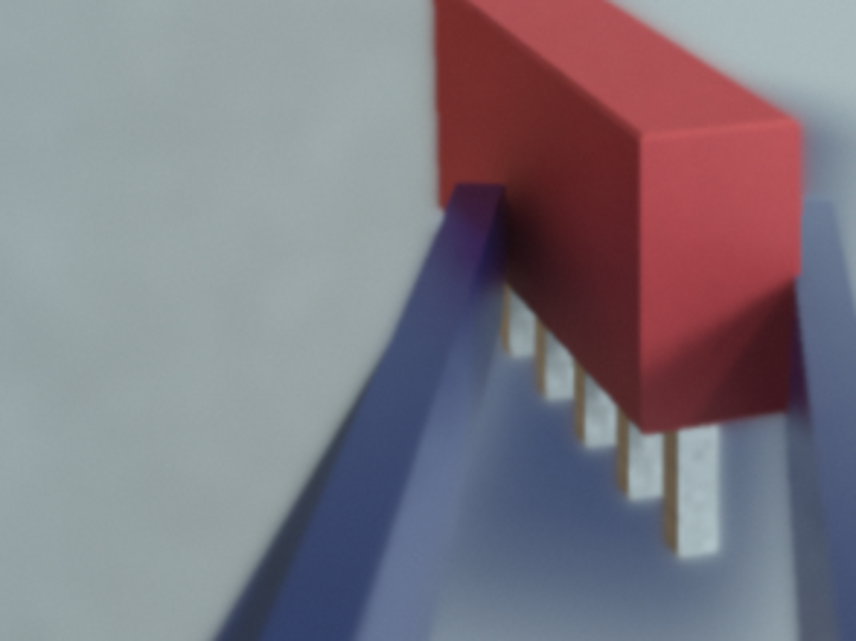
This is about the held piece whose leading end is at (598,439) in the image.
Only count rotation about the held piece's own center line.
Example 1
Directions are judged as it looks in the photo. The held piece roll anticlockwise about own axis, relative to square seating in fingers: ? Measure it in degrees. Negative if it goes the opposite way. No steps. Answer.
+21
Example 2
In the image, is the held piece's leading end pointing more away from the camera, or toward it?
away
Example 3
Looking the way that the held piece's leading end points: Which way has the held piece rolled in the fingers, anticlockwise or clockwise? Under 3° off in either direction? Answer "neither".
anticlockwise
